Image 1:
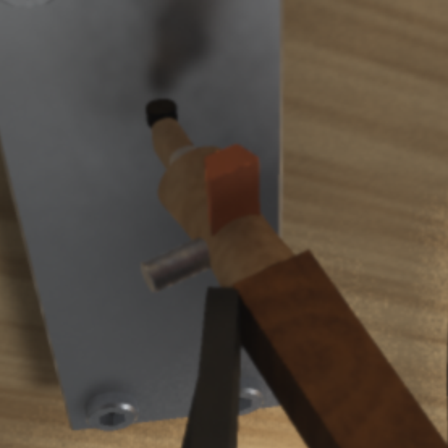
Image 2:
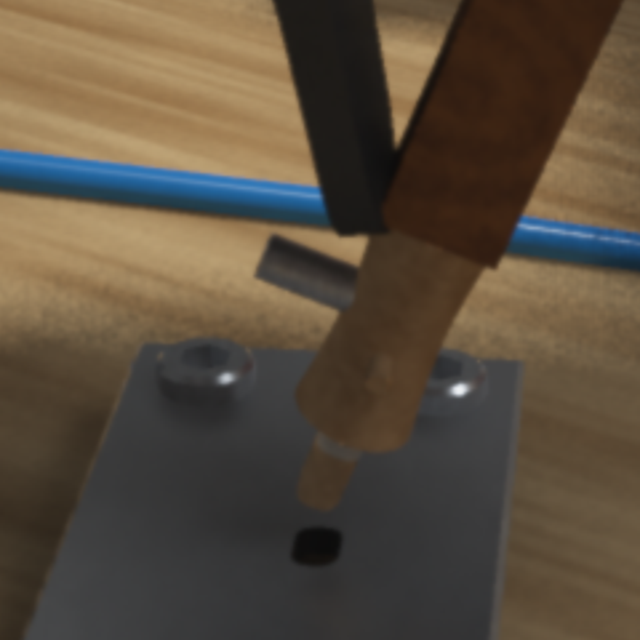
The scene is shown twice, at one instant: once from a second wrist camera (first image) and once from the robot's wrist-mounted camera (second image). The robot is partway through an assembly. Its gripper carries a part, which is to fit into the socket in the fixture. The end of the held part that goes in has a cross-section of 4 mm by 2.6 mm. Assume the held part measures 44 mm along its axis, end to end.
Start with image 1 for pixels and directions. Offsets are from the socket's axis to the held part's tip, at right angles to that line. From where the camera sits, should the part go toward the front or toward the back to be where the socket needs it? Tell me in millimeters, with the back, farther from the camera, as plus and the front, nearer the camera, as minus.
+1.1 mm
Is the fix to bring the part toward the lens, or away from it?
Away from the lens, 1.1 mm.
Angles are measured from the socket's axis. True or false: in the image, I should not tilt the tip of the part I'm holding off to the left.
True
